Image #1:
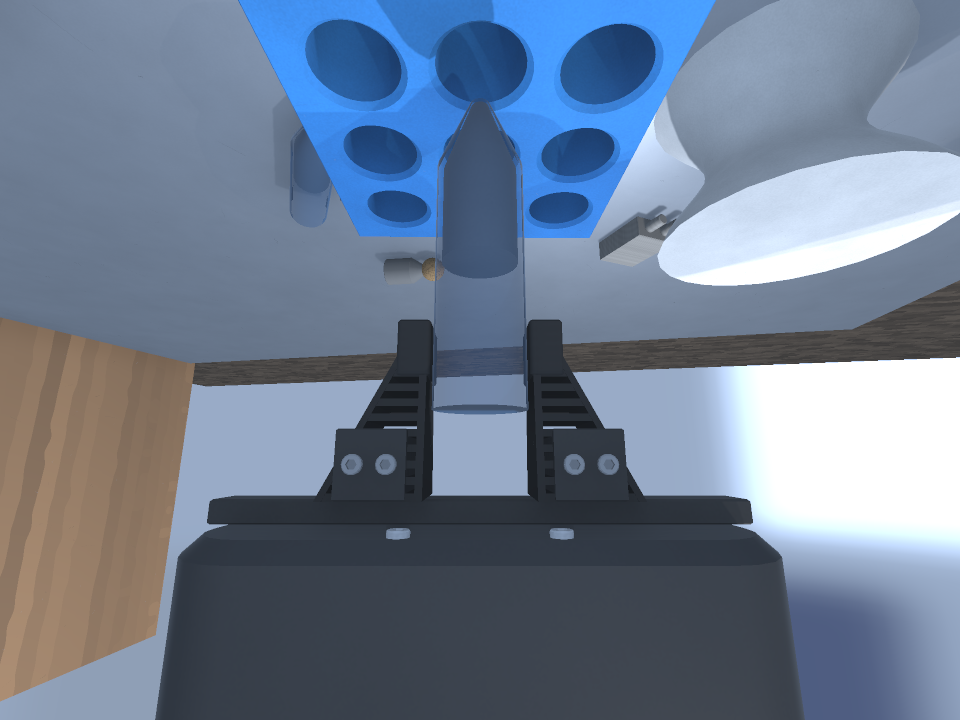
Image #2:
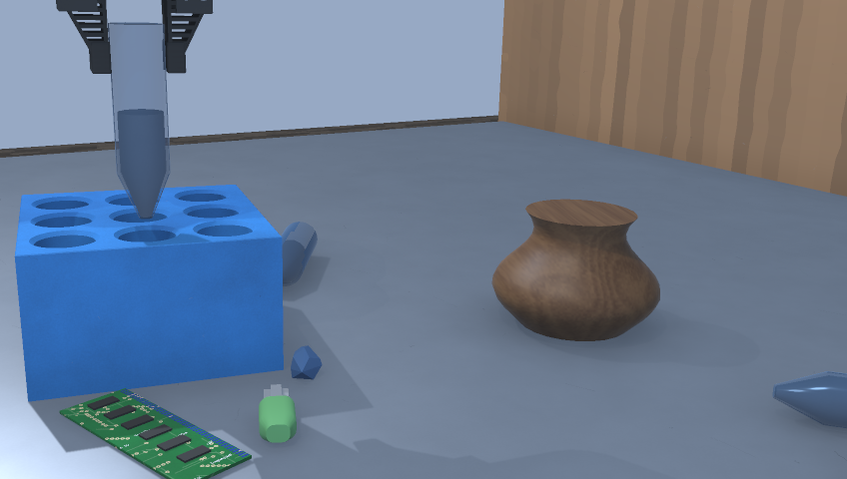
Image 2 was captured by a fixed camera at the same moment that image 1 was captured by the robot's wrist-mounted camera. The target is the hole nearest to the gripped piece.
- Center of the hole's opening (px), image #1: (481, 71)
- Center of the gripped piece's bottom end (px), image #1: (480, 106)
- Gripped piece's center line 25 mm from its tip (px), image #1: (480, 176)
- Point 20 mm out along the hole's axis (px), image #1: (481, 128)
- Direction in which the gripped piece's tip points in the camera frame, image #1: [0.00, -0.98, 0.22]
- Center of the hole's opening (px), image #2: (147, 233)
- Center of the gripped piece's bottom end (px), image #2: (146, 217)
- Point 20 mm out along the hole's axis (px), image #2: (145, 194)
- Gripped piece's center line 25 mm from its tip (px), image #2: (143, 169)
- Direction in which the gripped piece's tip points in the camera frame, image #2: [-0.03, 0.96, 0.27]
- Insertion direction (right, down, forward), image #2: [-0.03, 0.96, 0.27]
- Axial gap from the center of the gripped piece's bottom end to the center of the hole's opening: 6.7 mm
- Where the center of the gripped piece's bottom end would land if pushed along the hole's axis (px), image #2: (146, 230)
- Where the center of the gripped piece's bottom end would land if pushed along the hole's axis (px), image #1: (480, 88)

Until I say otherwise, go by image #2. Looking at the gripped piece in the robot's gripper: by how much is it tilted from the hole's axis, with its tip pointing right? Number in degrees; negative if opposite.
0

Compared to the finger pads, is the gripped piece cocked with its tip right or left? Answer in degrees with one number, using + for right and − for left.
0

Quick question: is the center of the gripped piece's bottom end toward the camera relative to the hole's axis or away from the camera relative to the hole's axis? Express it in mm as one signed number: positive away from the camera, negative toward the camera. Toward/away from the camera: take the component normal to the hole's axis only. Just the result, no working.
6.1

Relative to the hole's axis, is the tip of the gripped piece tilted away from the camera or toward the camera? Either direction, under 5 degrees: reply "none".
none
